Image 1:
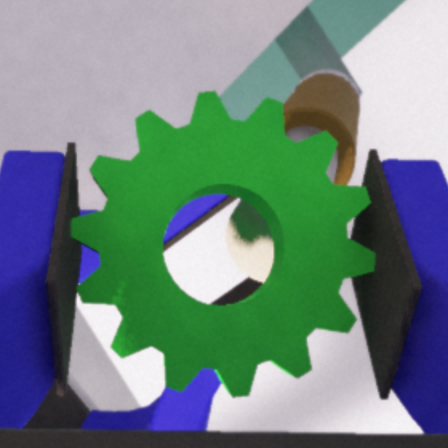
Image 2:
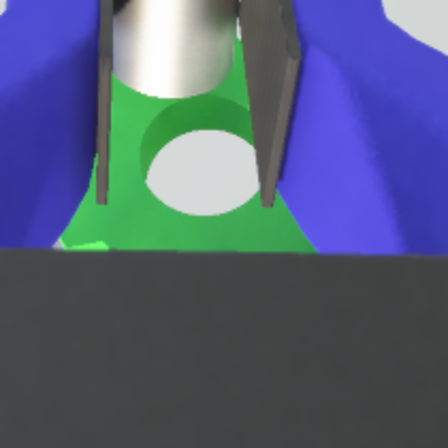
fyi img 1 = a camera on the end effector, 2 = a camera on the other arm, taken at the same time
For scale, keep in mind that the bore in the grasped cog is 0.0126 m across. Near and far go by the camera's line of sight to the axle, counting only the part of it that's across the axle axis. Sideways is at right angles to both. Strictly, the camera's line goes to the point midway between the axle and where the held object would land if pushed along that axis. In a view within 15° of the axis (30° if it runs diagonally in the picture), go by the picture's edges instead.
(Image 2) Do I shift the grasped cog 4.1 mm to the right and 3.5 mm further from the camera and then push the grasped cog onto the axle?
No. That move goes the wrong way. Swing the grasped cog's tail end 5° to the left and 24° nearer to the camera, pivoting on its leading end. Shift the grasped cog 4.1 mm to the left and 3.5 mm further from the camera. Then push it straight on.
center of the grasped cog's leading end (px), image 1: (218, 250)
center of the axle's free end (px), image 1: (273, 237)
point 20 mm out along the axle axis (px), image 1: (253, 289)
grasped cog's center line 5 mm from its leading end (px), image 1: (221, 246)
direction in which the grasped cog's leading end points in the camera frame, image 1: [-0.03, -0.01, 1.00]
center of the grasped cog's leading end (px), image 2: (204, 154)
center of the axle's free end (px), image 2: (169, 57)
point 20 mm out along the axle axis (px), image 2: (158, 208)
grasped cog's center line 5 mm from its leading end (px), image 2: (206, 174)
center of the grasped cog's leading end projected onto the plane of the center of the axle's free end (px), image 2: (212, 84)
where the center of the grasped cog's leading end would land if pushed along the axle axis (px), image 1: (229, 230)
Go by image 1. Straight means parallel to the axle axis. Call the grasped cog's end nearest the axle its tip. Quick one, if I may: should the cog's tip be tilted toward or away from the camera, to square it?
Toward
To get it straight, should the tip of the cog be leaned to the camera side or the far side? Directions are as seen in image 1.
Lean it 24° to the camera side.
